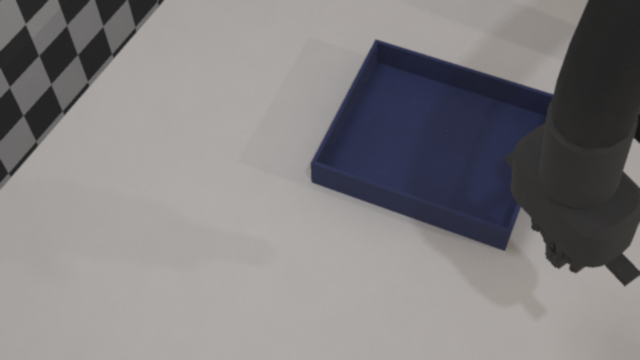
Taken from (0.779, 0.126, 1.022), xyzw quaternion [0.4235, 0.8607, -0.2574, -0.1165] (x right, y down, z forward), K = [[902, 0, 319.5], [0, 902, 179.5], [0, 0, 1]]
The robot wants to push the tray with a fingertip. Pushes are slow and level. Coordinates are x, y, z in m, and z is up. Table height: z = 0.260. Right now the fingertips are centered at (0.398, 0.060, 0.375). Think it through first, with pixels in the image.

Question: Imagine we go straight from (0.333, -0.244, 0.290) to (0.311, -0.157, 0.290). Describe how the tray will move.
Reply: Center of mass: (436, 143)
Path: (315, 92) to (396, 119)
Looking along the push, its line passes 0.001 m right of the center of mass.
That leaves almost no lever to turn it.
Answer: It slides along with almost no turn.
